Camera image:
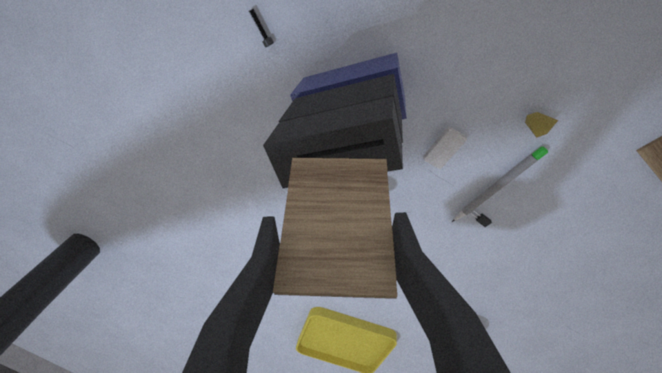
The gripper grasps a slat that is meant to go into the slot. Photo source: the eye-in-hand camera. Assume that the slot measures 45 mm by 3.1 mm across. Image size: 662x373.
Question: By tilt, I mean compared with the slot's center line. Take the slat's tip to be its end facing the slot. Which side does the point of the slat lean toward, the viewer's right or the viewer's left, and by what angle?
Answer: The viewer's left, 11°

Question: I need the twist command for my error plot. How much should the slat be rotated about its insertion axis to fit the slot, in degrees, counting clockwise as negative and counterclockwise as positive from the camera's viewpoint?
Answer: 17°

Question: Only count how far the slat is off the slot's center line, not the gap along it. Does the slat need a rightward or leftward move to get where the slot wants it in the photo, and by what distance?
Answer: Leftward, 1 mm

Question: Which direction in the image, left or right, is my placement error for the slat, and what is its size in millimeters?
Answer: Right, 1 mm

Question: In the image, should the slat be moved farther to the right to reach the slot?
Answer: No

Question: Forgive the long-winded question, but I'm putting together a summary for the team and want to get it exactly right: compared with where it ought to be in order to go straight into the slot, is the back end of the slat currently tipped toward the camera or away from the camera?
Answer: Away

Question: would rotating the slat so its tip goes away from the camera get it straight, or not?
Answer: yes

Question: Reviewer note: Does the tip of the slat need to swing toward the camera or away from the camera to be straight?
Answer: The tip needs to swing 17° away from the camera.
